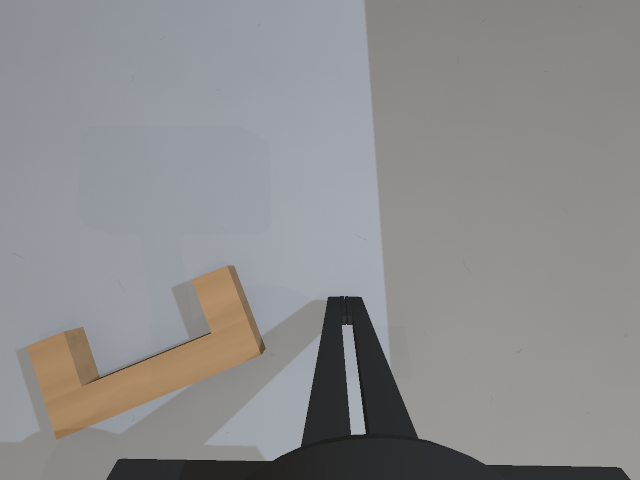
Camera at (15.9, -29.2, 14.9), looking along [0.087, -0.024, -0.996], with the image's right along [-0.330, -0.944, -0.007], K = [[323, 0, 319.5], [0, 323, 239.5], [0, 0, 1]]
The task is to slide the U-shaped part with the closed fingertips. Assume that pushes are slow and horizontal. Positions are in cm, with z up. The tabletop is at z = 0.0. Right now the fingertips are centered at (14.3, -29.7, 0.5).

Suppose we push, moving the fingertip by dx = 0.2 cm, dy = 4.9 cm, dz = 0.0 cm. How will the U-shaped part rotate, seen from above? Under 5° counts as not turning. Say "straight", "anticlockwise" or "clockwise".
straight

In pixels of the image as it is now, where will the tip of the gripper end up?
(237, 332)

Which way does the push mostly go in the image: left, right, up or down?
left

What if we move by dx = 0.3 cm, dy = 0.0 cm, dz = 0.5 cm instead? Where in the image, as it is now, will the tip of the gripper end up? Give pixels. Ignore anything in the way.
(343, 294)

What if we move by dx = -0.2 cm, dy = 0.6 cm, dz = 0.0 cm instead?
(332, 307)

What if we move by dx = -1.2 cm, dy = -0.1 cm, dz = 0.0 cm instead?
(355, 324)
